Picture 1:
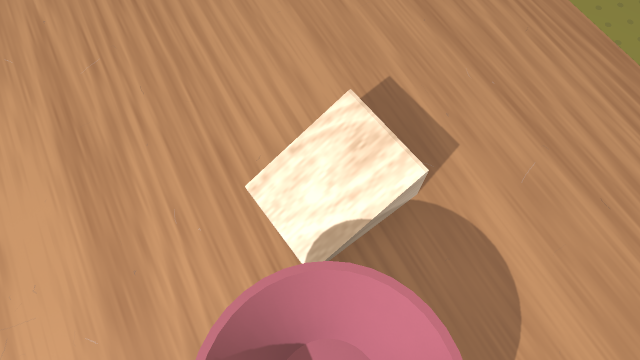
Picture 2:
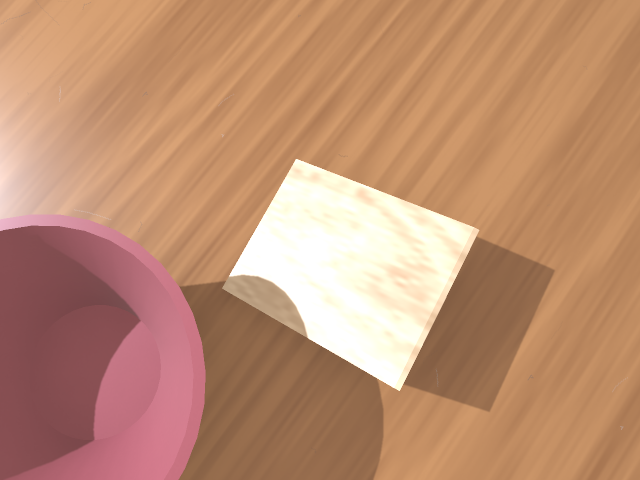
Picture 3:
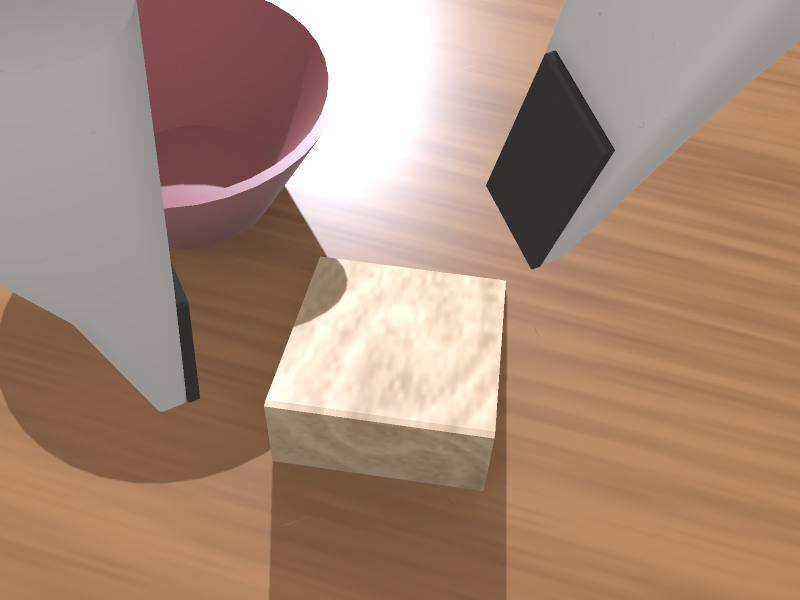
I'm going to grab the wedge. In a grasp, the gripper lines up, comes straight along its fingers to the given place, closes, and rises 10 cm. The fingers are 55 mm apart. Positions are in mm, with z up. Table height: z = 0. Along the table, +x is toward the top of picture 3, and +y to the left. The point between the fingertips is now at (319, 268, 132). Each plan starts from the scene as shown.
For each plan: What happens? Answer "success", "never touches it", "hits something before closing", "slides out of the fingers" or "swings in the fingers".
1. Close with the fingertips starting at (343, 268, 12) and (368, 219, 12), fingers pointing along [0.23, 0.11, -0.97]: slides out of the fingers
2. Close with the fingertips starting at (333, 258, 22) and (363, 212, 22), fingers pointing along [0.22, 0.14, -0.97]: slides out of the fingers
